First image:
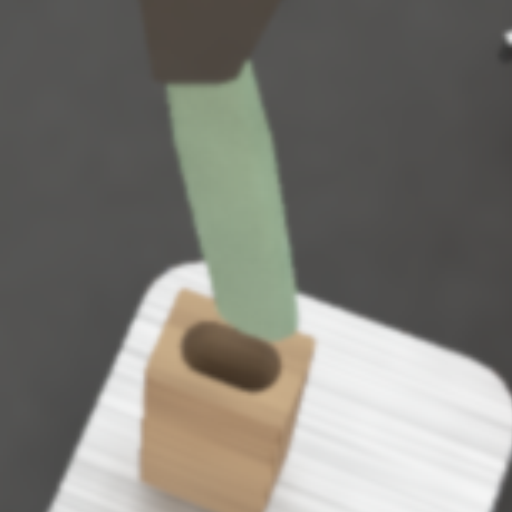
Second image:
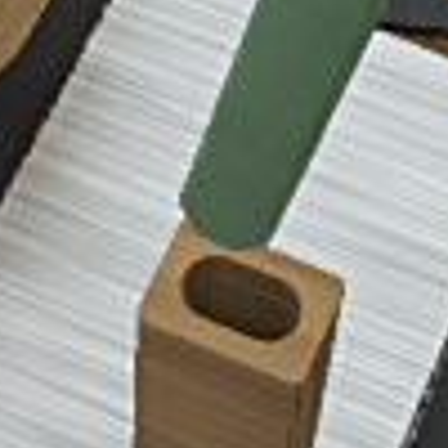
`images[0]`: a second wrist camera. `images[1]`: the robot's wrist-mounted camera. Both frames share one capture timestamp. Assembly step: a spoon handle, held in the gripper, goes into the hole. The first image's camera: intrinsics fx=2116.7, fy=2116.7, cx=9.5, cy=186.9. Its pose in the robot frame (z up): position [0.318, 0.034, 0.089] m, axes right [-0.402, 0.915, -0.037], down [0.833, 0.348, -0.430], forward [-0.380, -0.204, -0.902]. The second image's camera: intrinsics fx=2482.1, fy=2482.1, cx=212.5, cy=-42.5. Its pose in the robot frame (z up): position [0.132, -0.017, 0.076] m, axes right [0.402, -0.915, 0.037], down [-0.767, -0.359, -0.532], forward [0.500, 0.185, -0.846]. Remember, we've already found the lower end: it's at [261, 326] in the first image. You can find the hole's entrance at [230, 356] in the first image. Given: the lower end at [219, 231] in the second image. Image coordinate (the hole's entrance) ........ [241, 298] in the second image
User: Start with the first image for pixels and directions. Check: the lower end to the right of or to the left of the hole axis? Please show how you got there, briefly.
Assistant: Lower end at [261, 326], hole at [230, 356]
Gap along the axis ≈ 12.4 mm
Pushed straight in, it lands at [253, 365]
Its miss has a component of 24.2 px to the right
Scale that way ≈ 8.53 px/mm
Offset = 24.2 / 8.53 = 2.8 mm
Final answer: Right

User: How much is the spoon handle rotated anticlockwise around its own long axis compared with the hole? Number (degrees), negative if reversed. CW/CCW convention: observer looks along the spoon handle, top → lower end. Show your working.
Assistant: Across its lower end, its midline runs from [237, 318] to [284, 335]
Matched to the hole, that would run from [237, 319] to [285, 334]
So it's rolled about 1° clockwise
Final answer: -1

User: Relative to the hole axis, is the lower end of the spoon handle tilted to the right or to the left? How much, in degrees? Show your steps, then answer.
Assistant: Lower end at [261, 326]
50 mm back along its center line: [218, 120]
If it were straight, that would be at [299, 124]
The difference has a component of 80.0 px to the left
At about 10.98 px/mm, that's 80.0 / 10.98 = 7.3 mm
Its top leans asin(7.3 / 50) = 8° that way, so its lower end points to the right
Final answer: Right, 8 degrees

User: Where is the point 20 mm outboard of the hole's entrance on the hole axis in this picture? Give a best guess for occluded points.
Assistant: [241, 291]

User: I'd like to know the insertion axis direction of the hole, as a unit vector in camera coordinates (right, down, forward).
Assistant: [0.04, 0.43, 0.90]

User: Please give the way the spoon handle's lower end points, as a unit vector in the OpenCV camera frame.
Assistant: [0.18, 0.44, 0.88]

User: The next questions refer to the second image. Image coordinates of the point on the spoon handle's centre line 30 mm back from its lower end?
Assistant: [285, 82]

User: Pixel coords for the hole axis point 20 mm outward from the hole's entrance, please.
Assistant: [252, 206]

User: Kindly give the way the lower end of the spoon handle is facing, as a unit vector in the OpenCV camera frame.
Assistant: [-0.18, 0.51, 0.84]

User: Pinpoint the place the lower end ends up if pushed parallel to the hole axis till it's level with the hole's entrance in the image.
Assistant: [214, 286]

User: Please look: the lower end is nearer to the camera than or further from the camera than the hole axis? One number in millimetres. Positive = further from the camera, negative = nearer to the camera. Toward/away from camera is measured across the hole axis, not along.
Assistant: 0.9

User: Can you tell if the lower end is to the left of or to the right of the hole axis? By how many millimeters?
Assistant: Left, 2.8 mm

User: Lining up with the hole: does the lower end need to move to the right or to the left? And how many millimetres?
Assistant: Right, 2.8 mm
